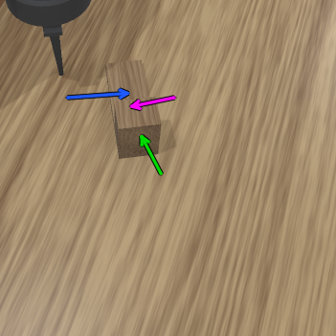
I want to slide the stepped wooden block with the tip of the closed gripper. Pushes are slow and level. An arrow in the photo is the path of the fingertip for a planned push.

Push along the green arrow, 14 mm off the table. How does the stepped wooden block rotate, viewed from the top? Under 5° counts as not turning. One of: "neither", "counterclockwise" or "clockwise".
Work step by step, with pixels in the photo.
The push goes from (161, 173) to (141, 136).
In the photo, it goes mostly up.
The center of mass is at (134, 117). Projected to the push's height, it's at (133, 121).
The push's line passes through the center of mass.
Pushing up, through the center of mass, slides it with almost no turn.
Answer: neither
